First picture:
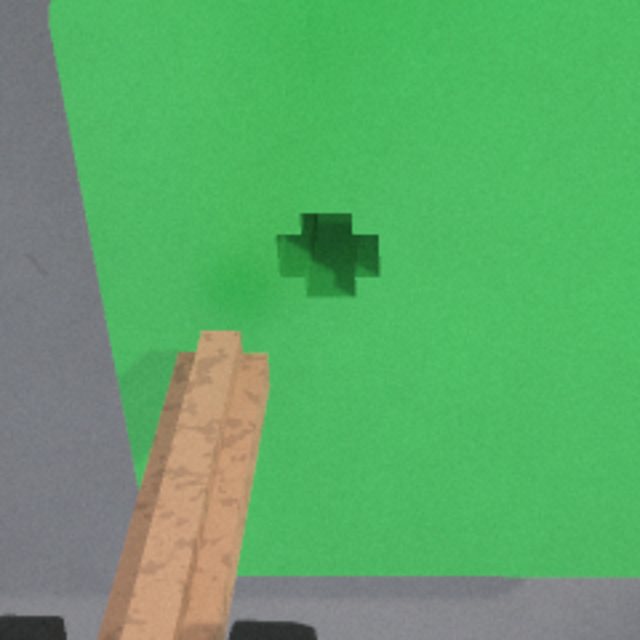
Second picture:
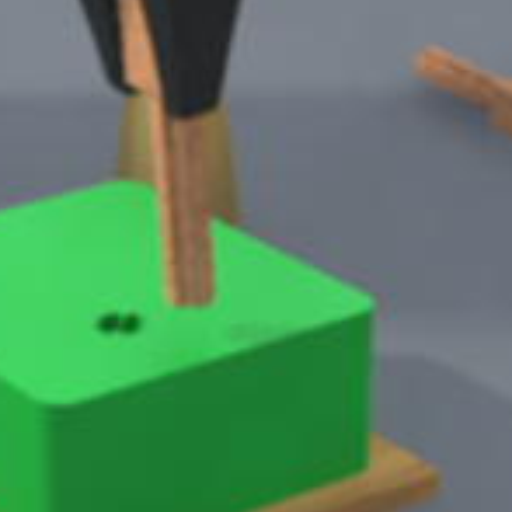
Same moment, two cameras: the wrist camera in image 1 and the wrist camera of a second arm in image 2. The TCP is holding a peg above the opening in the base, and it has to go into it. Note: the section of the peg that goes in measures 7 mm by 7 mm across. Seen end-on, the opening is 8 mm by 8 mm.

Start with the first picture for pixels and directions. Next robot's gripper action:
Tilt the peg's tail end 4° farther from the camera, pivoting on its tip. Shift the peg 6.5 mm right and 8.7 mm closer to the camera. Then slide it straight in.
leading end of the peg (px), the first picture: (225, 364)
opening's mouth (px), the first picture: (328, 256)
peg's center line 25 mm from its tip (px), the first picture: (174, 587)
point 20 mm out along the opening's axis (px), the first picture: (306, 423)
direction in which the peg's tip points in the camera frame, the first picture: [0.03, -0.54, 0.84]
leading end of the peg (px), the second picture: (190, 300)
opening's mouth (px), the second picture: (121, 323)
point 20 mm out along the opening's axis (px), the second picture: (117, 200)
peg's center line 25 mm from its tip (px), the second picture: (178, 145)
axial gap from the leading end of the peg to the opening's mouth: 4.7 mm
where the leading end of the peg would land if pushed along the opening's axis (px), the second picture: (191, 329)
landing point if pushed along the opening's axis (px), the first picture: (233, 328)
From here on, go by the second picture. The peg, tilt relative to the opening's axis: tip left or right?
right
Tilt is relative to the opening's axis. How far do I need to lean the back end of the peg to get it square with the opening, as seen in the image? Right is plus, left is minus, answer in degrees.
3°
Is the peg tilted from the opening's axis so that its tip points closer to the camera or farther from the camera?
farther
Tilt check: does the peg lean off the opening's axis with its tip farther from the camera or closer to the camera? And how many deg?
farther, 2°
